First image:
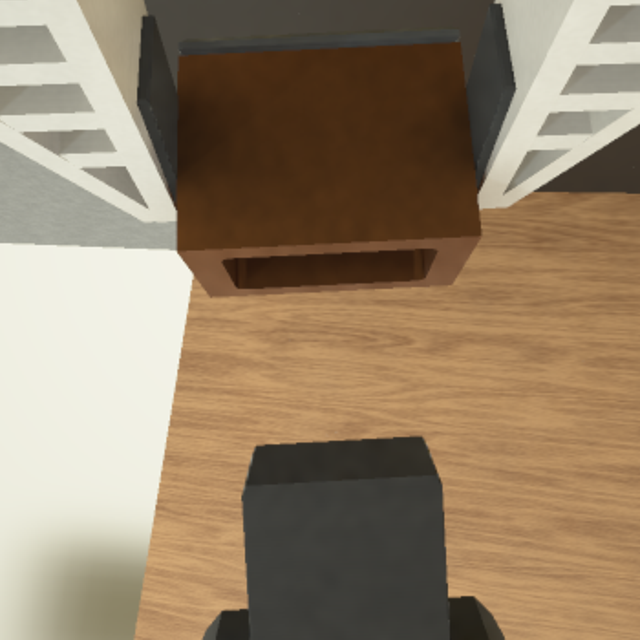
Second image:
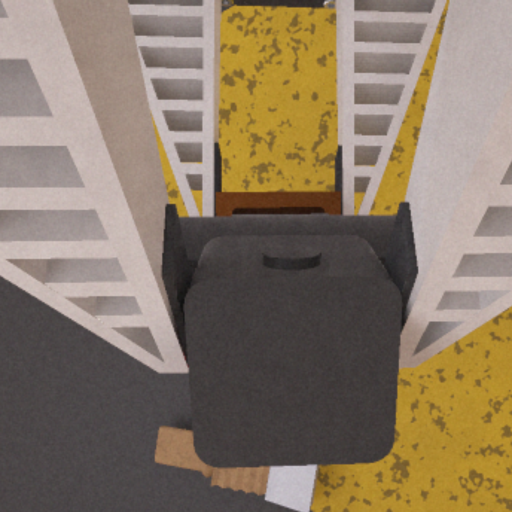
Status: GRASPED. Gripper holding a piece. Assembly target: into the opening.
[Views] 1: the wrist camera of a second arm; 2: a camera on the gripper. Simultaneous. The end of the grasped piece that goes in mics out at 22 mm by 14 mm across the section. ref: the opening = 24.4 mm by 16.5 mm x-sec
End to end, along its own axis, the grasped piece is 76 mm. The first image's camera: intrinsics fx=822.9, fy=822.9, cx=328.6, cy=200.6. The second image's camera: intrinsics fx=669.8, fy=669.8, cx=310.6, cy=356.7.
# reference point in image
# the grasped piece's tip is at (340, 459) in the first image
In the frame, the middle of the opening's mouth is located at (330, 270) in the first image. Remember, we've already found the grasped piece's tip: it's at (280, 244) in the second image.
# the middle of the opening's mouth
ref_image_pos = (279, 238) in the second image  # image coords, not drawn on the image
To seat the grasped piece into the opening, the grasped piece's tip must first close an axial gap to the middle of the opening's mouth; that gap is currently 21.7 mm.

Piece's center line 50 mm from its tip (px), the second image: (287, 312)
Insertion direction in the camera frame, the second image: [-0.06, -0.03, 1.00]
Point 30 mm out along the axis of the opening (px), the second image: (280, 218)
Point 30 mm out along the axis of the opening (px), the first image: (343, 538)
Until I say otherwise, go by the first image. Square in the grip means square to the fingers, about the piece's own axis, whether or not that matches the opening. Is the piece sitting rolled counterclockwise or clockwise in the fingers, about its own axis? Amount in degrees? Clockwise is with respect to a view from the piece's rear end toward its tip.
0°
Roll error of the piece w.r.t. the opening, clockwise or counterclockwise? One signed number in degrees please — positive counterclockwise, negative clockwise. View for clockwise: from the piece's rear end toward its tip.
0
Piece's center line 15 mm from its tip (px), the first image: (347, 584)
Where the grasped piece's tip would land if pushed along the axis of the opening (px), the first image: (331, 278)
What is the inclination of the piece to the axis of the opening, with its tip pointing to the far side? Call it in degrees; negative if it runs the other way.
-20
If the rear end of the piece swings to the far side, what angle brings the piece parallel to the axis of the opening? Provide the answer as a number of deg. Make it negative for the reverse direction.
-20
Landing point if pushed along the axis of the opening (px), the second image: (279, 255)
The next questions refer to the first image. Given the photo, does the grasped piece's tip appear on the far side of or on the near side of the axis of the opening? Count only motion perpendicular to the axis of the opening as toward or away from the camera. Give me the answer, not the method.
Far side
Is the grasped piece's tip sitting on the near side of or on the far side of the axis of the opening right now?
Far side
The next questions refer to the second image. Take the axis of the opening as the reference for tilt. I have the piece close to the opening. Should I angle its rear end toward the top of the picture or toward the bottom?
Top
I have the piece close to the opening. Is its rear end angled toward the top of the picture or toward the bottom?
Bottom
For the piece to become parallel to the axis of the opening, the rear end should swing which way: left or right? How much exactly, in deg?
Left, 1°
